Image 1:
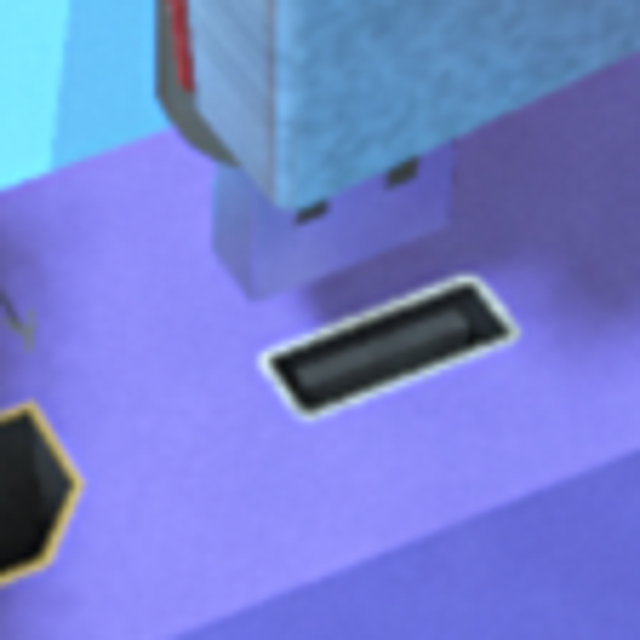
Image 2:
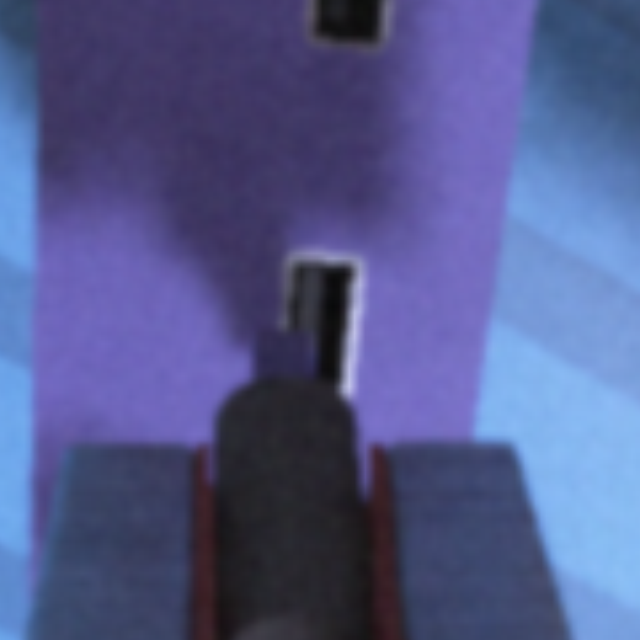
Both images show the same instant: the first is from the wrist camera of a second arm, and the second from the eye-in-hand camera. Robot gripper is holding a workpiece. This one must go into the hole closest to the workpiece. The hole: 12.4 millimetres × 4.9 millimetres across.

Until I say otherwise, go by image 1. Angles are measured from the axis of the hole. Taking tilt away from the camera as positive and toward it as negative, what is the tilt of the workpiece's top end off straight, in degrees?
-4°

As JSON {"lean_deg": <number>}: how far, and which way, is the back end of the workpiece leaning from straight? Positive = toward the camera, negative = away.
{"lean_deg": 4}

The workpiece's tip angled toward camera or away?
away

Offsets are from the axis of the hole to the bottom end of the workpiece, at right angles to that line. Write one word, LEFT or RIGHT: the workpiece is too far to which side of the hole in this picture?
LEFT

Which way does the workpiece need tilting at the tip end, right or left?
Right

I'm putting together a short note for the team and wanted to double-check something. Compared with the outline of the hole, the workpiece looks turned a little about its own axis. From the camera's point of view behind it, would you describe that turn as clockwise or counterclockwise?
Counterclockwise

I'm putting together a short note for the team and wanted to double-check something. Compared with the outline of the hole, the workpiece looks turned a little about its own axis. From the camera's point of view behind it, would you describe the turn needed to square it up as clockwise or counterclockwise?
Clockwise

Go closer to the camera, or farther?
Closer.

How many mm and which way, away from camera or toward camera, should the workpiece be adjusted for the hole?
1.2 mm toward the camera.

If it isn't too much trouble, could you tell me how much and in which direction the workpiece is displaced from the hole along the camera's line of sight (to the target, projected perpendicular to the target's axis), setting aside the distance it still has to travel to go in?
1.2 mm away from the camera
